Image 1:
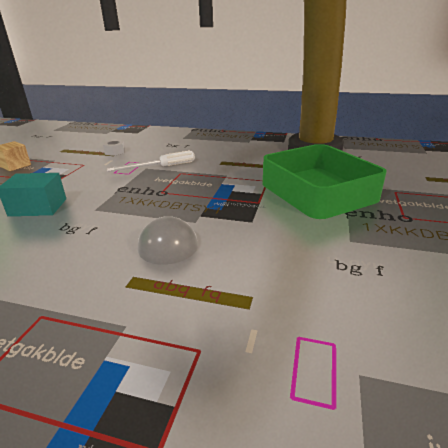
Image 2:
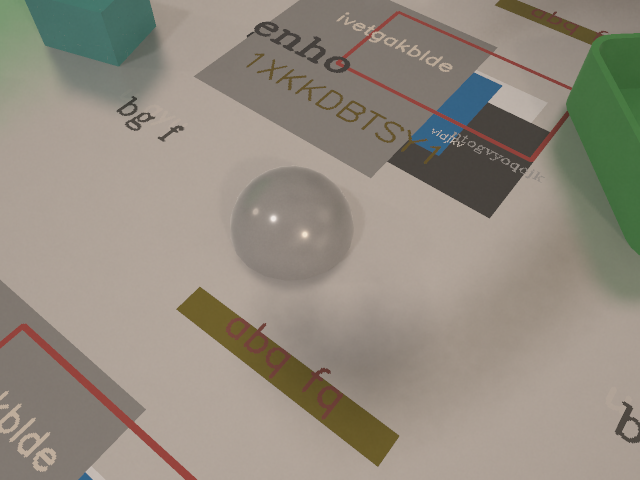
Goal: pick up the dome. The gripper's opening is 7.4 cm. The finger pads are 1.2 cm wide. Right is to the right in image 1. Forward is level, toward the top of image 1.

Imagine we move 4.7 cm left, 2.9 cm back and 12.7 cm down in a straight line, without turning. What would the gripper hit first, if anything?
Nothing
